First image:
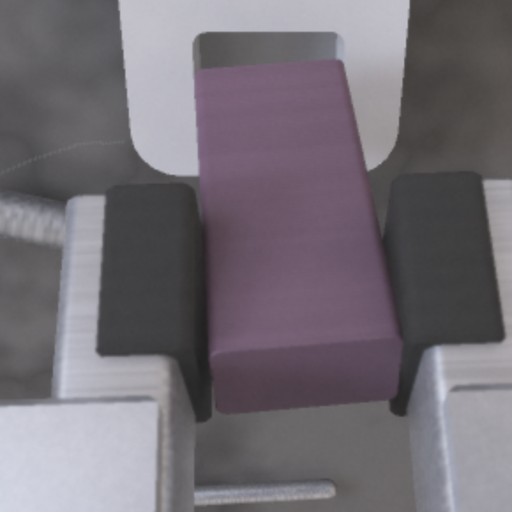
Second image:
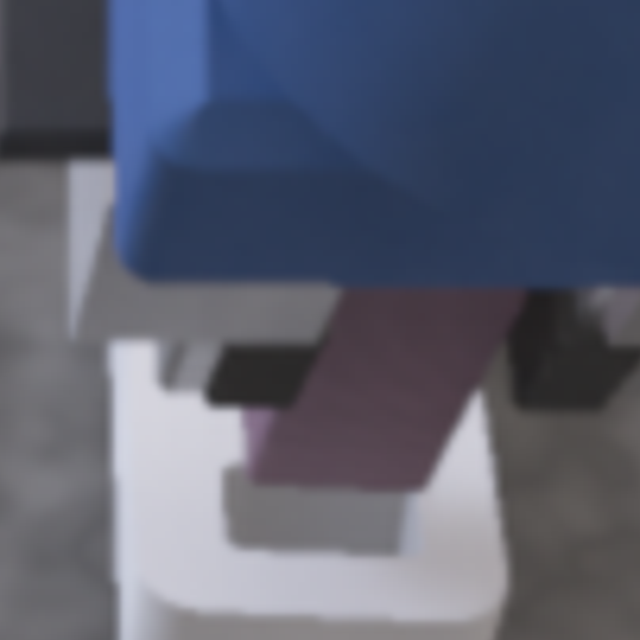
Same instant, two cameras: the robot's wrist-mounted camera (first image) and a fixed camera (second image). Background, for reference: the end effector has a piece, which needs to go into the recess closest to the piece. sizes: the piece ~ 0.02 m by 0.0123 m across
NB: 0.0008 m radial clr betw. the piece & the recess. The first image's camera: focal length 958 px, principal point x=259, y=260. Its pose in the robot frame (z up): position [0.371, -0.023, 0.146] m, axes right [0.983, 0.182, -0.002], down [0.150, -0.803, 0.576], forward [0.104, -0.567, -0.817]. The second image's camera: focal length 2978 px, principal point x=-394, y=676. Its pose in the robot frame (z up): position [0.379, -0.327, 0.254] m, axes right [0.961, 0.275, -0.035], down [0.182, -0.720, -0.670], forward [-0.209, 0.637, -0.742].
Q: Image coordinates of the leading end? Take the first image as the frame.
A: x=270, y=99
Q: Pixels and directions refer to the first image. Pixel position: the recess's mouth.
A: x=268, y=77
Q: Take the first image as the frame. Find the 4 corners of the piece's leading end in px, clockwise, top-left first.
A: x=192, y=69, x=344, y=56, x=341, y=127, x=200, y=138
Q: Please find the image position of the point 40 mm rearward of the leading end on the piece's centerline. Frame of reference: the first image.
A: x=301, y=337
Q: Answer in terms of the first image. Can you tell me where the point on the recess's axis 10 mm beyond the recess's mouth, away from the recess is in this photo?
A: x=269, y=108
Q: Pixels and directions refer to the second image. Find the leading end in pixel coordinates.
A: x=333, y=442
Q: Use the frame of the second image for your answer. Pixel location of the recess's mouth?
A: x=321, y=509
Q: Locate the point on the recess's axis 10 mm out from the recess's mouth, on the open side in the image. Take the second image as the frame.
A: x=334, y=443
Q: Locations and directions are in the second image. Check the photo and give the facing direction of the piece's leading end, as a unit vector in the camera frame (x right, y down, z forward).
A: [-0.02, 0.46, 0.89]
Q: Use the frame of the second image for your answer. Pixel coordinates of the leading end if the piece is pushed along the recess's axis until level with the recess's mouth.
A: x=321, y=502
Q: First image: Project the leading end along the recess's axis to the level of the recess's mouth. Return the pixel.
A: x=269, y=71
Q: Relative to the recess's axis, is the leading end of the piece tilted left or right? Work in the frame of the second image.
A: Left
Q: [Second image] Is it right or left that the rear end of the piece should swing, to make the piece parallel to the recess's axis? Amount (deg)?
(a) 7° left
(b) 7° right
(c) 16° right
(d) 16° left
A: a
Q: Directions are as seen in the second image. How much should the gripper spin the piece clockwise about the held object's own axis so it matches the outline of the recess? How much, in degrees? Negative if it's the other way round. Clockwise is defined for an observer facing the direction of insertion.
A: 2
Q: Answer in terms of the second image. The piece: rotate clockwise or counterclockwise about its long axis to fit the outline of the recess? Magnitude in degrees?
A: Clockwise, 2°
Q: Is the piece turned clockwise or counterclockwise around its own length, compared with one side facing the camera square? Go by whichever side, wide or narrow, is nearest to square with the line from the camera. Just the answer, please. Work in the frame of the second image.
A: Counterclockwise
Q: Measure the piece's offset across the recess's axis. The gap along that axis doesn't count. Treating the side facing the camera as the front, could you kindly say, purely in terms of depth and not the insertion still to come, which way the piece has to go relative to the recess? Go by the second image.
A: Toward the front
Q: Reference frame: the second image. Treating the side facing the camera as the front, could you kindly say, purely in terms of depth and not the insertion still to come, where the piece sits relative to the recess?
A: Behind it
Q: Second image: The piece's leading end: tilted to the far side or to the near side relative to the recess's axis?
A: Far side
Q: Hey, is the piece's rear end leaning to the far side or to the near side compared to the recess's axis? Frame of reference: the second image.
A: Near side
